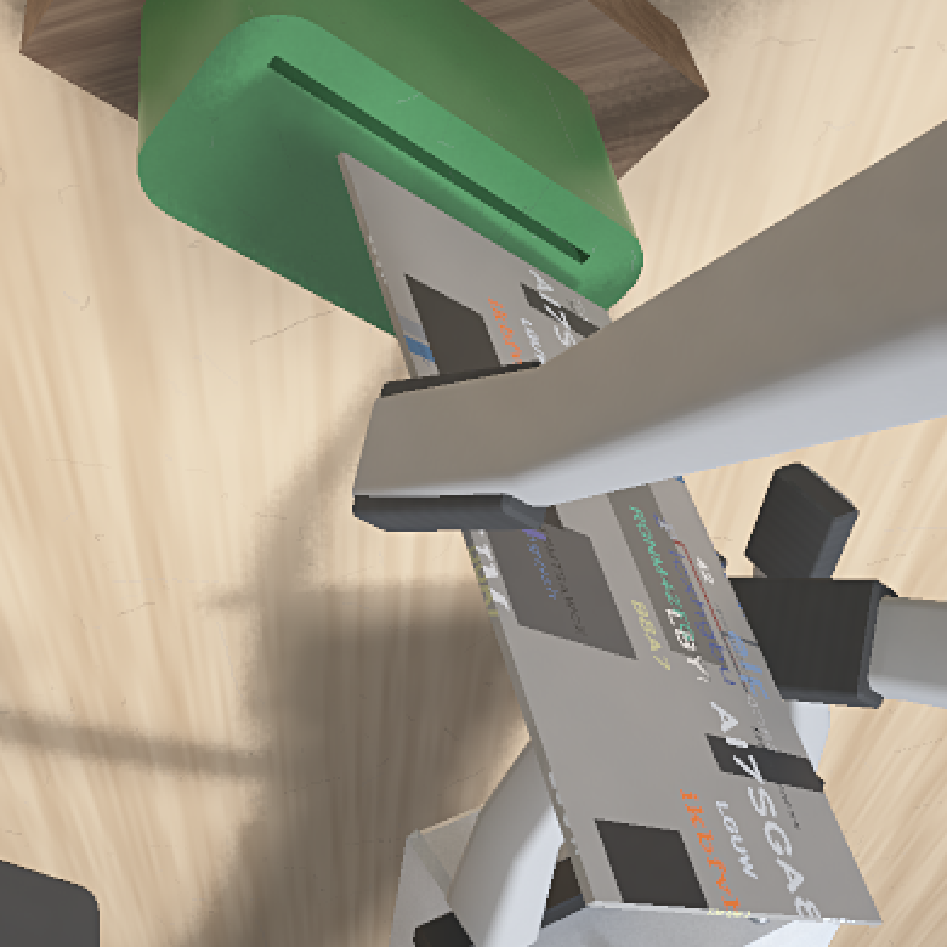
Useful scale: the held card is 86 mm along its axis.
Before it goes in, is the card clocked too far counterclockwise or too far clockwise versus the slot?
clockwise

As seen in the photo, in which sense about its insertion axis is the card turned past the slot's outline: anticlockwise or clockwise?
clockwise

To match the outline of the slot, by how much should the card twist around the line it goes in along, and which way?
Anticlockwise, 6°.

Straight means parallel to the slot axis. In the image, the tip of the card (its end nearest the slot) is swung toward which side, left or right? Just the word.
left

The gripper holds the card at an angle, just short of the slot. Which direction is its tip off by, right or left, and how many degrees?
Left, 6 degrees

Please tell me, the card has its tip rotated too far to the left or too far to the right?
Too far to the left.

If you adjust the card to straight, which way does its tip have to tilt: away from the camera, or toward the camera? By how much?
Away from the camera, 10 degrees

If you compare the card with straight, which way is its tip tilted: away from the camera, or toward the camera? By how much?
Toward the camera, 10 degrees

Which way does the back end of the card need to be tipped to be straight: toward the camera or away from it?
The back end needs to be tipped toward the camera.

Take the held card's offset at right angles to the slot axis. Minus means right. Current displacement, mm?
-3 mm

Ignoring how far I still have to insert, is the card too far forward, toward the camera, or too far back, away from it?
It's too far back.
